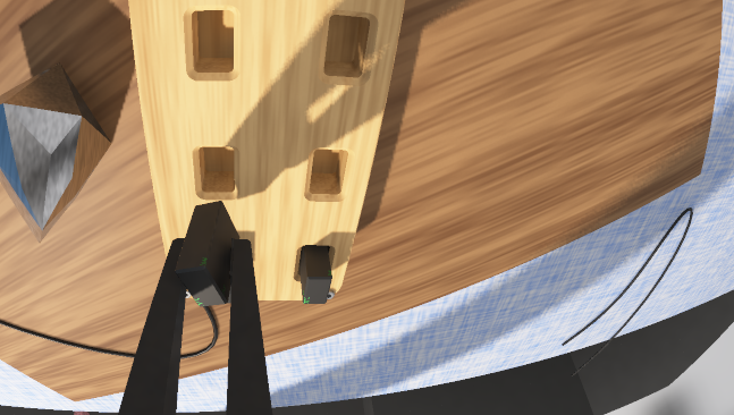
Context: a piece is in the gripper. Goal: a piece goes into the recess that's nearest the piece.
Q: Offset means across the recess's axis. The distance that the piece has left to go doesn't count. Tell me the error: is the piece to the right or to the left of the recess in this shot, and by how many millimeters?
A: To the right, 2 millimeters
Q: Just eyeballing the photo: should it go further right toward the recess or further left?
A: It should go further left.
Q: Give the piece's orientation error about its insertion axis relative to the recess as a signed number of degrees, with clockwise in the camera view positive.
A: -19.8°
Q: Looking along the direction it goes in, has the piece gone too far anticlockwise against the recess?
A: Yes
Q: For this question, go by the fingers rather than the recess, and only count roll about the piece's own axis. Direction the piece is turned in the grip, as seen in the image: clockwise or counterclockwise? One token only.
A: counterclockwise
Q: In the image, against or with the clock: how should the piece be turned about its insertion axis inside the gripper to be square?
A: with the clock
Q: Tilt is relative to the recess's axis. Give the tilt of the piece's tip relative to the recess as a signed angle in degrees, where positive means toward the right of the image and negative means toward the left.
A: +6.0°
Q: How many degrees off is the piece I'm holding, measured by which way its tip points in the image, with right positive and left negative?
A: 6.0°
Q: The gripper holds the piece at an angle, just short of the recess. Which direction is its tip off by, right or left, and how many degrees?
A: Right, 6.0 degrees
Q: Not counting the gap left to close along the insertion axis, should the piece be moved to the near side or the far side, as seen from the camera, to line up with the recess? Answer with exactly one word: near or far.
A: near
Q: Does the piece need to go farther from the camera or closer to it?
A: Closer to the camera, by 10 mm.
